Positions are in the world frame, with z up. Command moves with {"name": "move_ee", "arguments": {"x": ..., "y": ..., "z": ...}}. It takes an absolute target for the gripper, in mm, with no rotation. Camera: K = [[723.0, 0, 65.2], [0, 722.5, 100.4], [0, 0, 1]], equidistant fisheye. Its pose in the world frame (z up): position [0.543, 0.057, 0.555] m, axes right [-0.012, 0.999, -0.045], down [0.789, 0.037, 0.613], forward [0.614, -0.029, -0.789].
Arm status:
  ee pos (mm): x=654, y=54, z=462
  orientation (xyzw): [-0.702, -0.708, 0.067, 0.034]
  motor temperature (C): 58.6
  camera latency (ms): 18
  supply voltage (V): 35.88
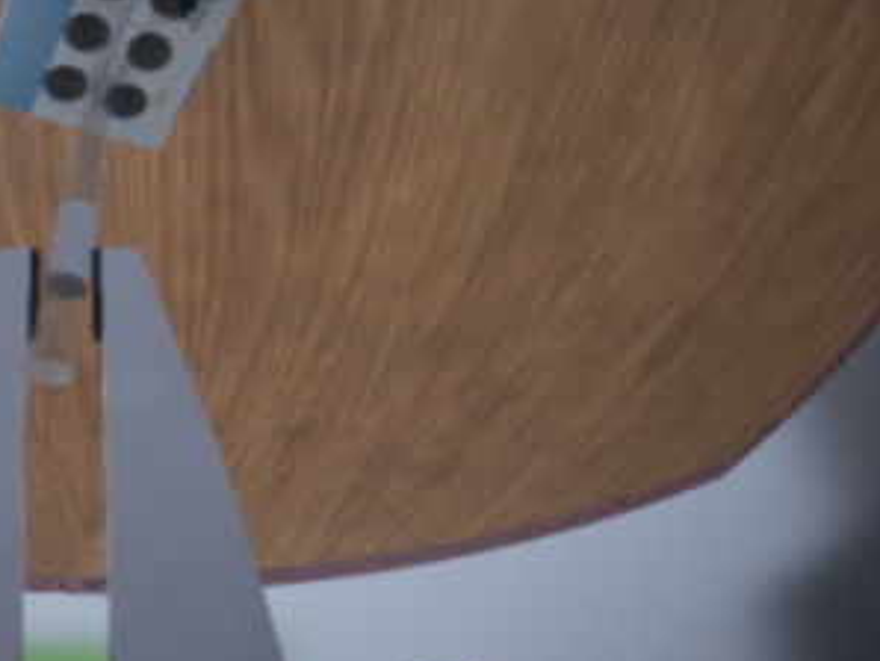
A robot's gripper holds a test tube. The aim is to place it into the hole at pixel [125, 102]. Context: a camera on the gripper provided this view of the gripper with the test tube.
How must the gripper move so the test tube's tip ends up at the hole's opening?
{"name": "move_ee", "arguments": {"x": 653, "y": 61, "z": 462}}
